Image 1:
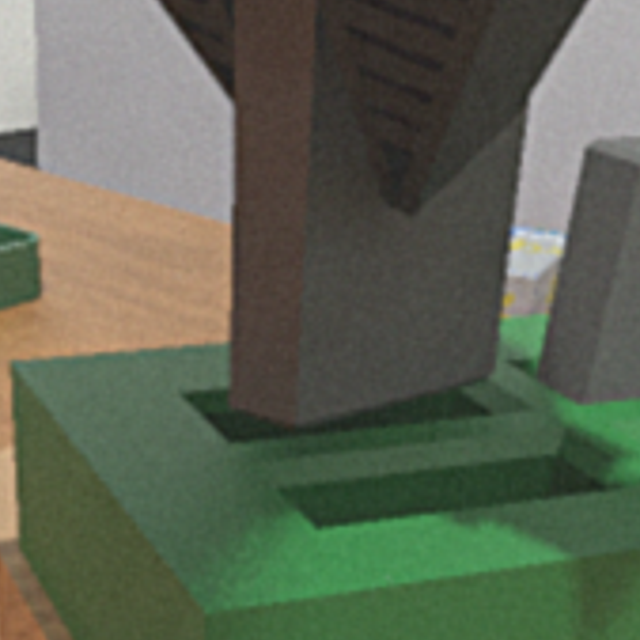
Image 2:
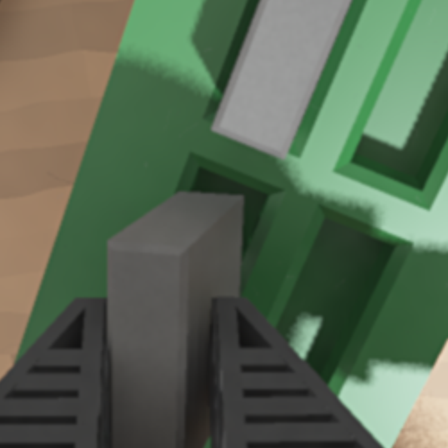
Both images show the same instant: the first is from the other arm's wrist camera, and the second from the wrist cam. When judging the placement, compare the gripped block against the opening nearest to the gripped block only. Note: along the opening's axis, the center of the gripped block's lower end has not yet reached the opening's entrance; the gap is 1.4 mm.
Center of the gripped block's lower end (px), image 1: [365, 397]
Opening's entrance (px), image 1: [356, 401]
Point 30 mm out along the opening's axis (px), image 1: [396, 94]
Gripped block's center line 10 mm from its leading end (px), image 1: [373, 300]
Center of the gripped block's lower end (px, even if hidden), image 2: [209, 291]
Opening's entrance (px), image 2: [194, 279]
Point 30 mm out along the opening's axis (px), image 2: [167, 342]
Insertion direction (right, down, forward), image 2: [0.14, -0.36, 0.92]
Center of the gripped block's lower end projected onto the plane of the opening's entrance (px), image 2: [209, 289]
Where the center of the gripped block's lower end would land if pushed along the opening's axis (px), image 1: [363, 410]
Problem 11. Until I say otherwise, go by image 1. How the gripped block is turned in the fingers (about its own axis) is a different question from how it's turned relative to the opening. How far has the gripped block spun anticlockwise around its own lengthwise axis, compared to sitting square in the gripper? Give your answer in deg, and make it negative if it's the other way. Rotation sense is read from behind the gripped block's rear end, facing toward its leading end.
-1
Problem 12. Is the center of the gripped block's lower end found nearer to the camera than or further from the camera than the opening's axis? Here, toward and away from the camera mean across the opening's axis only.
Nearer
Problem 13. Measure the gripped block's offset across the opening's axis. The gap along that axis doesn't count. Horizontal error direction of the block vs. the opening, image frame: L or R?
R
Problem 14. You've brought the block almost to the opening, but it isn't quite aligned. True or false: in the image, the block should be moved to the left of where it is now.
True
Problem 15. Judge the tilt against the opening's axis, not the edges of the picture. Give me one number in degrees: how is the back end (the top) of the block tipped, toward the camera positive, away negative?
-5°
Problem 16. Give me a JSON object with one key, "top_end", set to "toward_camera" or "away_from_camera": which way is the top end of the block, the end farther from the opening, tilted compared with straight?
{"top_end": "away_from_camera"}
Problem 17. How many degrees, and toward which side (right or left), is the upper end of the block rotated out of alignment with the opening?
3° to the left
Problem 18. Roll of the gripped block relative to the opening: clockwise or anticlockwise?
Anticlockwise
